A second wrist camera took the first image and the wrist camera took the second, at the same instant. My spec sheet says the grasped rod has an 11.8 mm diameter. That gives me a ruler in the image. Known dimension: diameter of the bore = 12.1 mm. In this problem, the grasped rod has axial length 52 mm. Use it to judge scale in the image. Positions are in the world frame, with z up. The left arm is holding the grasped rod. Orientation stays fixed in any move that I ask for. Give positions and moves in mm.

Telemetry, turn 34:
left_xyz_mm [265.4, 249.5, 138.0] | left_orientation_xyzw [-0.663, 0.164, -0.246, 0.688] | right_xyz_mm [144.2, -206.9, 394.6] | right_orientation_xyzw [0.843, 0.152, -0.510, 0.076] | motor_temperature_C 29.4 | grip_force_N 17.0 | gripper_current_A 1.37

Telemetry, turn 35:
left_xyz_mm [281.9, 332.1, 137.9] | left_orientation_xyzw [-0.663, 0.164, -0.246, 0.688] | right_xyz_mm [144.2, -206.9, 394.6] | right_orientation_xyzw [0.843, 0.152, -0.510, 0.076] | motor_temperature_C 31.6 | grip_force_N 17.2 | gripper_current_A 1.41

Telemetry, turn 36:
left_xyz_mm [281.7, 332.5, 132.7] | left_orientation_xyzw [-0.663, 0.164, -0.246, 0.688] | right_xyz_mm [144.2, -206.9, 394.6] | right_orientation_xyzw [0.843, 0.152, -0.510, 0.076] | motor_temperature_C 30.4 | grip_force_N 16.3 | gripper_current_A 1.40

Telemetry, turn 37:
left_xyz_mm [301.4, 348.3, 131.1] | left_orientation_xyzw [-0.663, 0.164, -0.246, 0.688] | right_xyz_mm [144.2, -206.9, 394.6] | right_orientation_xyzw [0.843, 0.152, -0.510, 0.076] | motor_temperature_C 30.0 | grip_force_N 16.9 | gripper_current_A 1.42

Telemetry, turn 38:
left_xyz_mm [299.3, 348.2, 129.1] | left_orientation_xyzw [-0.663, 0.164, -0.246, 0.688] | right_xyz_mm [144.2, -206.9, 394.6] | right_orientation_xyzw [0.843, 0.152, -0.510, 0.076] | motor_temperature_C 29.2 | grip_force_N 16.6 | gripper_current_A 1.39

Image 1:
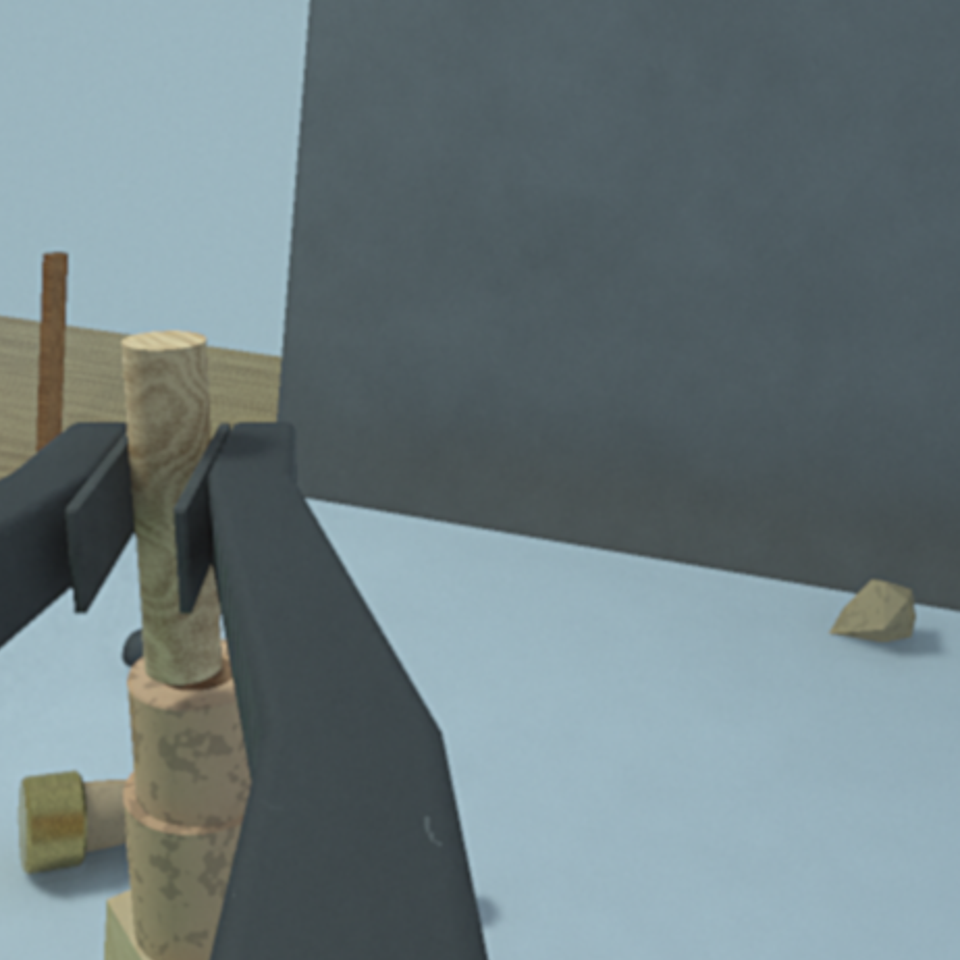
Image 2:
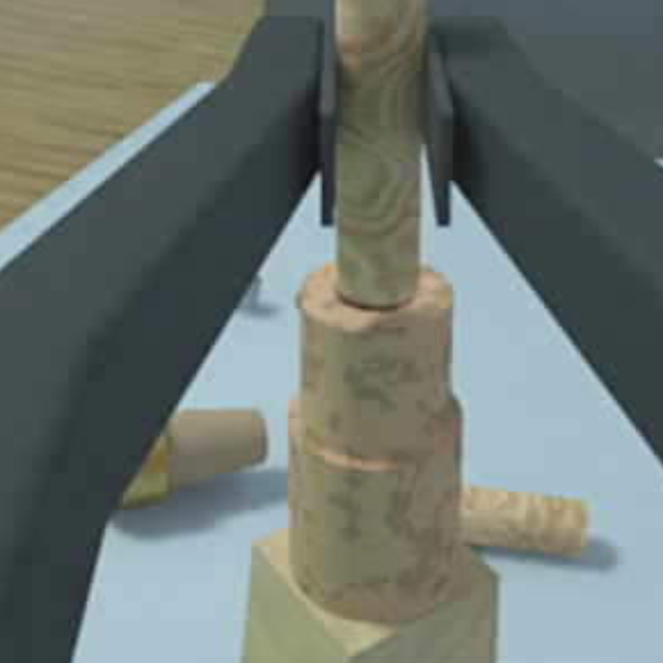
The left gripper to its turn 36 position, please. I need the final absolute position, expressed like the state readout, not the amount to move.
[281.7, 332.5, 132.7]
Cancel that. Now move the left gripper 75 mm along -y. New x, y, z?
[299.3, 273.2, 129.1]
